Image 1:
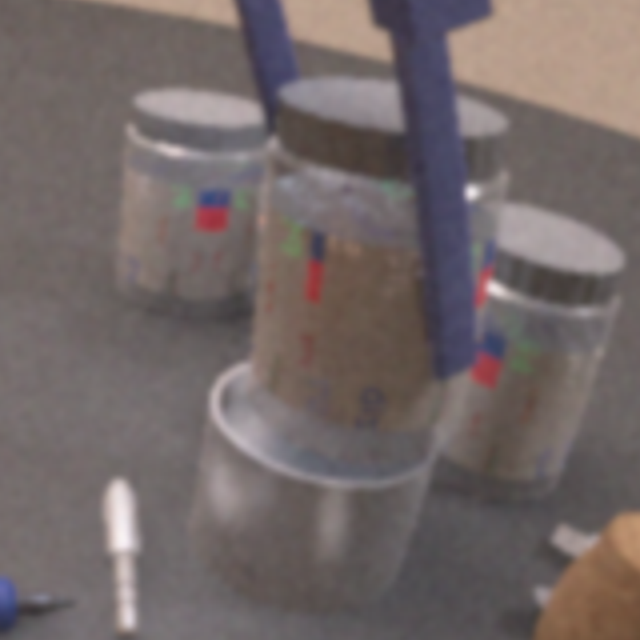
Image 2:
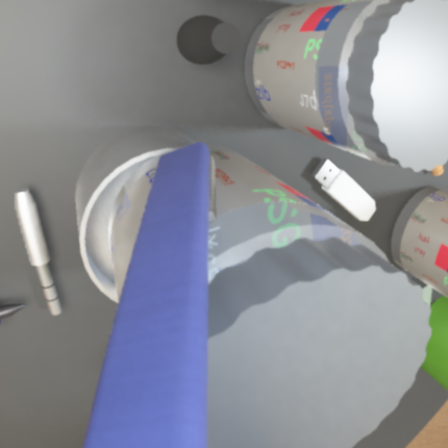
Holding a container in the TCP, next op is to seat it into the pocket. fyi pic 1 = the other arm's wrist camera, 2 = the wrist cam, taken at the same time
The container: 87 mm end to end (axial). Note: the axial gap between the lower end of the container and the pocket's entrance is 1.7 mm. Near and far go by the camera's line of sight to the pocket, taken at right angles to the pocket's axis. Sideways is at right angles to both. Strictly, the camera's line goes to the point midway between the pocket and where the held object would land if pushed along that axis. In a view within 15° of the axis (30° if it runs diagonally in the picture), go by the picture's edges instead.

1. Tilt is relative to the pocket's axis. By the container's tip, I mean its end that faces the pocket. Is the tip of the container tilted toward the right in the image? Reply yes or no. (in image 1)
yes
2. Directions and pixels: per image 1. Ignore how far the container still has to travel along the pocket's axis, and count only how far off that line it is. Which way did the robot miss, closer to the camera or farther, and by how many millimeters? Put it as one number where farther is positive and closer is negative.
+5.8 mm
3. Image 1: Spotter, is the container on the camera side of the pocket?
No
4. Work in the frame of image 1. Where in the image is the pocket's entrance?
(326, 415)
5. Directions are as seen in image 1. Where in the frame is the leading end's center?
(353, 405)
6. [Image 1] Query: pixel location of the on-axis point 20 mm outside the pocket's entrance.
(340, 352)
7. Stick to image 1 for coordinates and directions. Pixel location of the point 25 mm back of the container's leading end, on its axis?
(366, 326)
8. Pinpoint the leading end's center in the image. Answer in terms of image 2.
(194, 227)
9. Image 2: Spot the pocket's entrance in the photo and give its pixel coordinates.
(172, 237)
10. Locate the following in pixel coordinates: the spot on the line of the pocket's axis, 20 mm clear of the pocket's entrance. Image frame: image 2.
(188, 263)
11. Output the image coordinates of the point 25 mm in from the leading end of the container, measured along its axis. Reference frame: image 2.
(214, 258)
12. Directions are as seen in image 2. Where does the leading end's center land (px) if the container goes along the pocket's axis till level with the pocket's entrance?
(193, 225)
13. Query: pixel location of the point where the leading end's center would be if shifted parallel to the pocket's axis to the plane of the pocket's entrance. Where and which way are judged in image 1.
(351, 411)
